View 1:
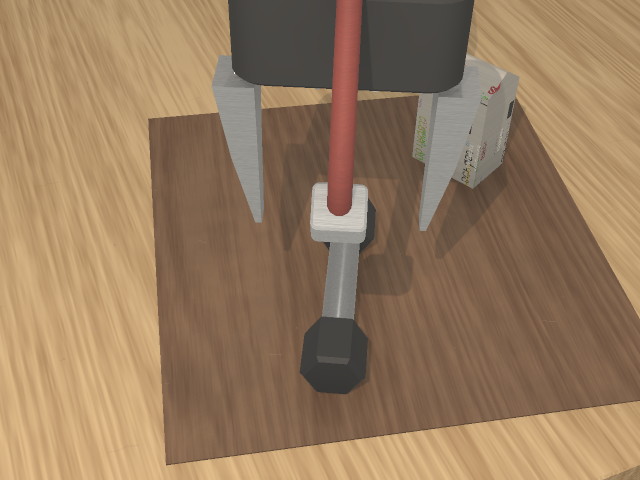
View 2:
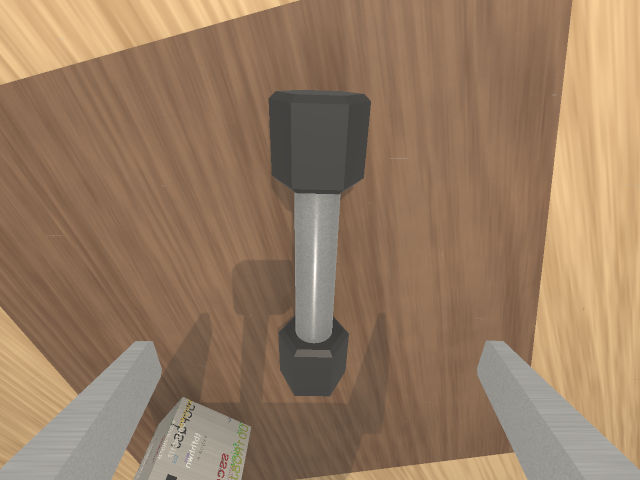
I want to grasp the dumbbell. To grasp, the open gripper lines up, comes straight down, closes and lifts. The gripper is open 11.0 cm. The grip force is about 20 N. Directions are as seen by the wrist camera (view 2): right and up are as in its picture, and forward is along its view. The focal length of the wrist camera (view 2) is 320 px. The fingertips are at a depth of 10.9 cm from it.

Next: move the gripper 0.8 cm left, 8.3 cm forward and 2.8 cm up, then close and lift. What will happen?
It's held firmly, and lifts cleanly.

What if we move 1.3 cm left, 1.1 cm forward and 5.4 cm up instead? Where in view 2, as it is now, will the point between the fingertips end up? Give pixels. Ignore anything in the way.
[283, 200]

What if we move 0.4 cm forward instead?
[319, 351]

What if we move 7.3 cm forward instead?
[319, 309]

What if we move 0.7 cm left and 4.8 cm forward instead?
[304, 319]
